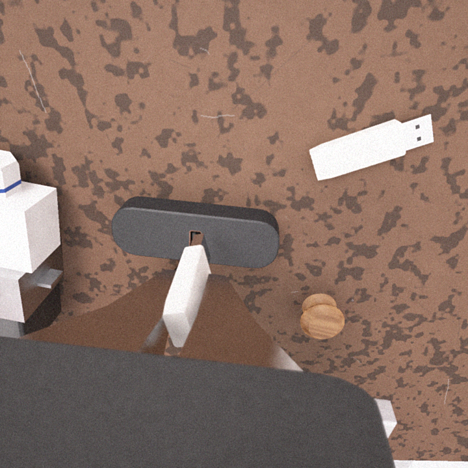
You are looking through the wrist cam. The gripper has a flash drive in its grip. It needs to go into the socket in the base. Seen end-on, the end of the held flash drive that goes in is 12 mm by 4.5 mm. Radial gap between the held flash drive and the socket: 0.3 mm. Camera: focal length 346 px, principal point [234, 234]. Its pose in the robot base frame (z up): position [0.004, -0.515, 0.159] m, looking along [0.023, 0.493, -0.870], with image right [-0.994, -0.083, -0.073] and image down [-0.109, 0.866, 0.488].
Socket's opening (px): [195, 242]
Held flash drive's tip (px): [202, 246]
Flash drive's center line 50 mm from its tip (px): [179, 330]
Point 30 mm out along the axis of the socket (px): [182, 279]
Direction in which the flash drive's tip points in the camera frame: [0.06, -0.47, 0.88]
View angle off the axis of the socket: 32°
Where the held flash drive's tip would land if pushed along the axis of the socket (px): [208, 224]
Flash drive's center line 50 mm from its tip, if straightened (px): [177, 332]
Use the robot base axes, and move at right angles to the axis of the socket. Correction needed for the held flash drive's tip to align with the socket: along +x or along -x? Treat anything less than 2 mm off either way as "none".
+x
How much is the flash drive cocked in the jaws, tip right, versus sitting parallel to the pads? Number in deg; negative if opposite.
-2
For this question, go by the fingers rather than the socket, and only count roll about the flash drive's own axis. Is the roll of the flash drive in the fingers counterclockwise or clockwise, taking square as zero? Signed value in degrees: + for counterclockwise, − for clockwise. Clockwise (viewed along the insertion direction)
16
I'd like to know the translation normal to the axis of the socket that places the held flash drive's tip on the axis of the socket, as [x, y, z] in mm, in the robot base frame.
[6.2, 10.9, 0.0]
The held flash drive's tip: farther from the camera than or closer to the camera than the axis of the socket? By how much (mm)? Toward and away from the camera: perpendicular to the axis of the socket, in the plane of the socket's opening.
Closer, 12.0 mm
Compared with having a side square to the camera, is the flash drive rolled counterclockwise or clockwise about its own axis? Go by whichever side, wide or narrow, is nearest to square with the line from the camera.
Counterclockwise
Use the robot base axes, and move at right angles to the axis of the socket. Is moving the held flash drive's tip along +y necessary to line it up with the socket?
Yes
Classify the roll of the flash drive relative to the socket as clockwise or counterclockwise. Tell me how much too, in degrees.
Counterclockwise, 17°
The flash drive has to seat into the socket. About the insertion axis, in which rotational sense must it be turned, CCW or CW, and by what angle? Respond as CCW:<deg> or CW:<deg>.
CW:17
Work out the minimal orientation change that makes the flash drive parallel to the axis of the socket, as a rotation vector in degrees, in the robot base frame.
[-1, 1, 0]
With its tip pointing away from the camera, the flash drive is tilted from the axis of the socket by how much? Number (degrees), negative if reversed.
1
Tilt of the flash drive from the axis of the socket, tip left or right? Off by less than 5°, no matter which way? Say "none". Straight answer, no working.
none
